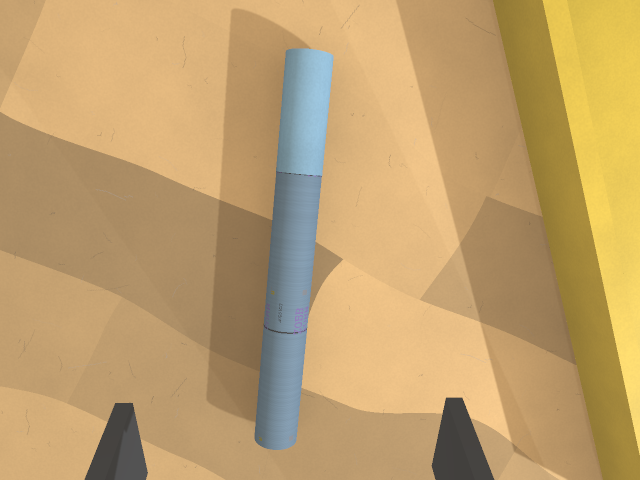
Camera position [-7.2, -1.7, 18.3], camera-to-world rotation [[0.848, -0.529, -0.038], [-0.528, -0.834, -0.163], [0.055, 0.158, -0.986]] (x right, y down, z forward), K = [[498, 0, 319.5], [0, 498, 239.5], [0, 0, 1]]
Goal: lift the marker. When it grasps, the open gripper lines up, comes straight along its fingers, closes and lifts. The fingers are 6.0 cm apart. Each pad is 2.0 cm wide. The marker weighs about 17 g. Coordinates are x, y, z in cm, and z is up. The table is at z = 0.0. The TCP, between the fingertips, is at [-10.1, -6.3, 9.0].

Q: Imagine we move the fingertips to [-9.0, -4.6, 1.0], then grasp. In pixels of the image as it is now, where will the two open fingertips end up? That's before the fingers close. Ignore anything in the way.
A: [207, 258] and [376, 258]

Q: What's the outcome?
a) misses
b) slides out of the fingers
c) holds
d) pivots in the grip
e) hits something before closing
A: c
